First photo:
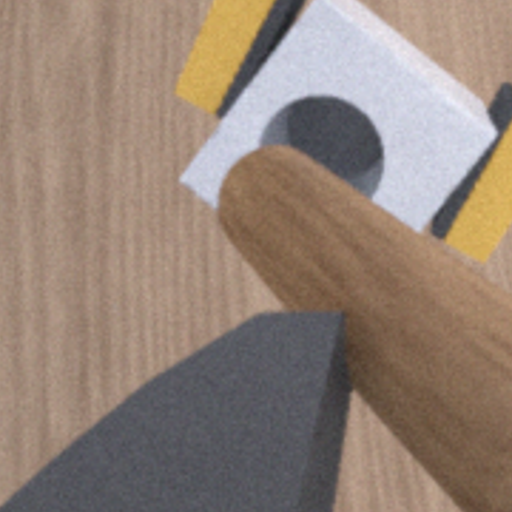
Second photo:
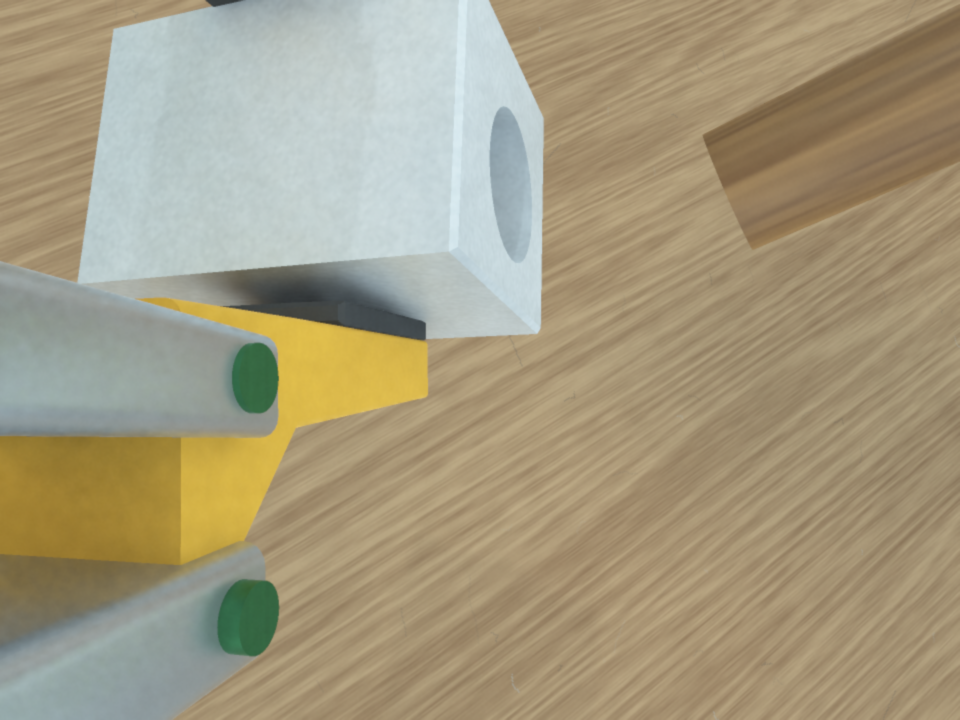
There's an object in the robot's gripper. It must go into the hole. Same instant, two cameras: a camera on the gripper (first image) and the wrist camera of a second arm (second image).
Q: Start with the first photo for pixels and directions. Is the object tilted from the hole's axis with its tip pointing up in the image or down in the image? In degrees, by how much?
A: up, 3°
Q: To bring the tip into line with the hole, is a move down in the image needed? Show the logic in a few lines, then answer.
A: Tip at (273, 202), hole at (320, 159)
Gap along the axis ≈ 22.5 mm
Pushed straight in, it lands at (294, 170)
Its miss has a component of 9.7 px down in the image
Scale that way ≈ 7.61 px/mm
Offset = 9.7 / 7.61 = 1.3 mm
Final answer: no
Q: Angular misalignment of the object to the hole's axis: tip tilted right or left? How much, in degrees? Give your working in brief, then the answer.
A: Tip at (273, 202)
50 mm back along its center line: (429, 345)
If it were straight, that would be at (190, 333)
The difference has a component of 233.2 px right
At about 13.4 px/mm, that's 233.2 / 13.4 = 17.4 mm
Its tail end leans asin(17.4 / 50) = 20° that way, so its tip points left
Final answer: left, 20°
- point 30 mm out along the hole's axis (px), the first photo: (296, 202)
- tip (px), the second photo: (728, 192)
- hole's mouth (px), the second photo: (513, 186)
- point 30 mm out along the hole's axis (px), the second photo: (808, 152)
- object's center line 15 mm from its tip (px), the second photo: (881, 121)
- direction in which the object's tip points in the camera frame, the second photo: [-0.84, 0.36, 0.41]
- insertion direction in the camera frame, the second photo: [-0.95, 0.03, 0.32]
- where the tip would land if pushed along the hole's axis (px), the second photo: (520, 213)
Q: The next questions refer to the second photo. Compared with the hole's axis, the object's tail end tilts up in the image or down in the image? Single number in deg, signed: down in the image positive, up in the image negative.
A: -20
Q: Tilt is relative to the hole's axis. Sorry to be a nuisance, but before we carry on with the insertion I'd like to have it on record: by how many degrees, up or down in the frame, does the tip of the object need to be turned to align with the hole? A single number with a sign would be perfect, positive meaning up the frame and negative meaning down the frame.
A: +20°
